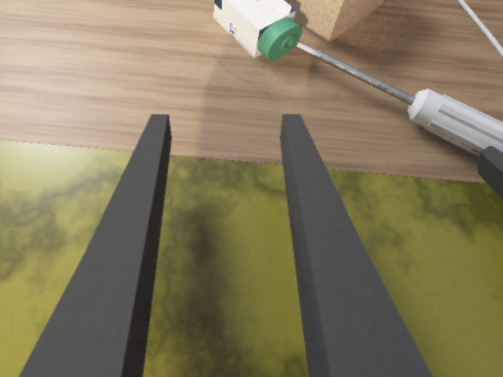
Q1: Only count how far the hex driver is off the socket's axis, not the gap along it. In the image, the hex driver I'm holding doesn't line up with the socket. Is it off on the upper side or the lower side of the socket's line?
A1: upper
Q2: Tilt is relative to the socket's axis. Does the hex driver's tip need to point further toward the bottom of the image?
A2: No
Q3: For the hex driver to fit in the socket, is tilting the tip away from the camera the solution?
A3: Yes
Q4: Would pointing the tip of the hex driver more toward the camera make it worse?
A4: Yes
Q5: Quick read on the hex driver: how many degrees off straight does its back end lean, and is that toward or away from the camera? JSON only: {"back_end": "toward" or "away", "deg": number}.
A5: {"back_end": "away", "deg": 13}
